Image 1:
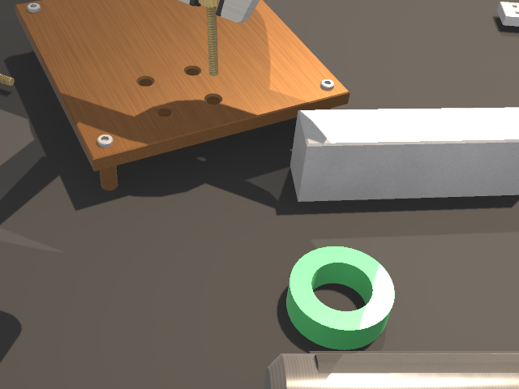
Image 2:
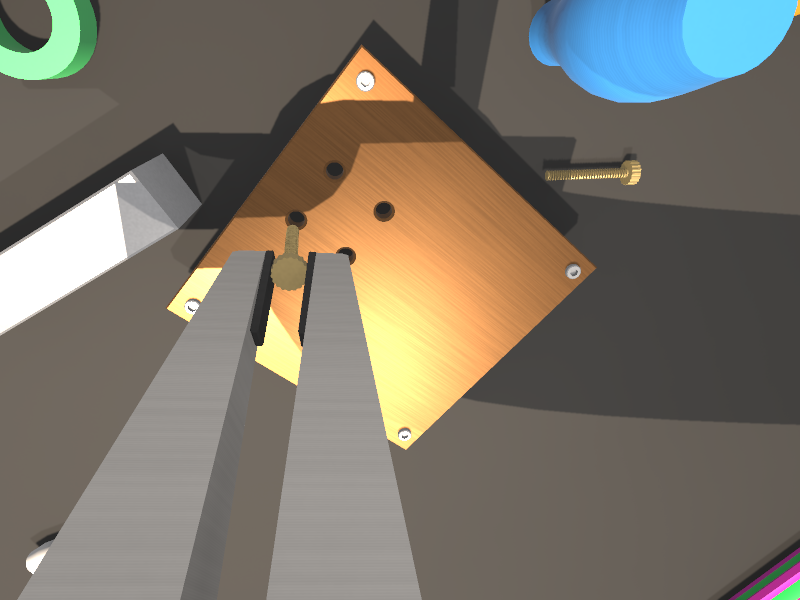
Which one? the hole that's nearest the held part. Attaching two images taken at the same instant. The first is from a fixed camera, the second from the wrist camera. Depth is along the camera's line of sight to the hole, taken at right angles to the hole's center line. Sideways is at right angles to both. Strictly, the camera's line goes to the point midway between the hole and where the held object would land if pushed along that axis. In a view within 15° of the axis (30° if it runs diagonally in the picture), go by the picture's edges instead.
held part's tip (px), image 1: [213, 74]
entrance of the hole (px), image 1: [213, 98]
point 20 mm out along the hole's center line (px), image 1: [215, 44]
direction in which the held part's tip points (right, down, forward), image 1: [-0.01, 0.73, 0.68]
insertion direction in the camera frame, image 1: [-0.08, 0.71, 0.70]
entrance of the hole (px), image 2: [296, 220]
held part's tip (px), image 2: [292, 230]
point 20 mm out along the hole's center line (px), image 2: [288, 246]
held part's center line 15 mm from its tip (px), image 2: [291, 252]
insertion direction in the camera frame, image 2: [-0.11, -0.44, 0.89]
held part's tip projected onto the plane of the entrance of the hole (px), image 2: [296, 218]
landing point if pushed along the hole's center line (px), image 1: [212, 99]
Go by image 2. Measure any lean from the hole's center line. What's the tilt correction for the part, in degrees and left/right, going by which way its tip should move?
4° right
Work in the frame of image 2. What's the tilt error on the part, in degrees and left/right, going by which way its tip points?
4° left
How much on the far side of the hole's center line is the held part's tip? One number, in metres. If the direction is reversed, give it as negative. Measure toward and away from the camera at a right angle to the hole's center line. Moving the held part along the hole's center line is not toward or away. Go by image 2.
-0.0004
